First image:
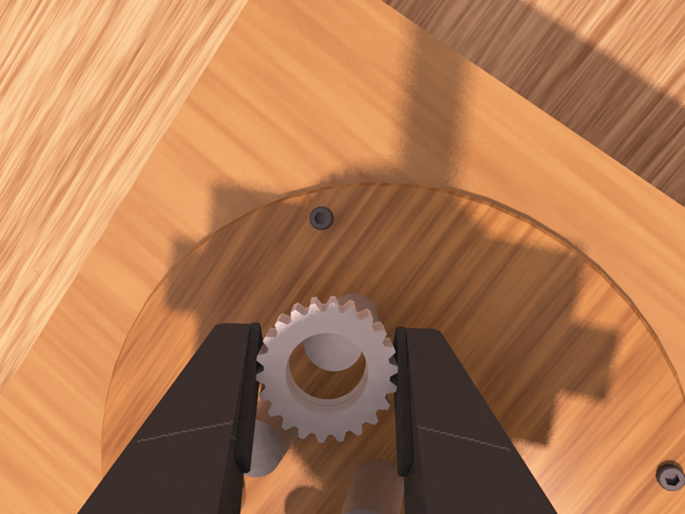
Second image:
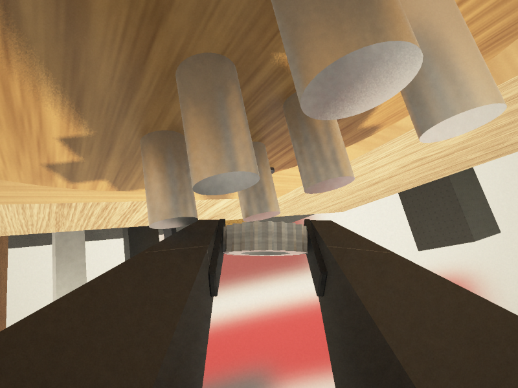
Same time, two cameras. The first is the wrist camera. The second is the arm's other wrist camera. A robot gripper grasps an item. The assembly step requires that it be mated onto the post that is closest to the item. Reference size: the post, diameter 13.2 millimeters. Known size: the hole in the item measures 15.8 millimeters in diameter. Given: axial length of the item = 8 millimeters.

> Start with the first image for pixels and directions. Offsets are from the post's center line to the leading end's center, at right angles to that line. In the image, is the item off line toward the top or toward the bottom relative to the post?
Toward the bottom

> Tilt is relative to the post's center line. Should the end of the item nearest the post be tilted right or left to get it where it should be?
right

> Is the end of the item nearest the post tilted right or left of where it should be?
left
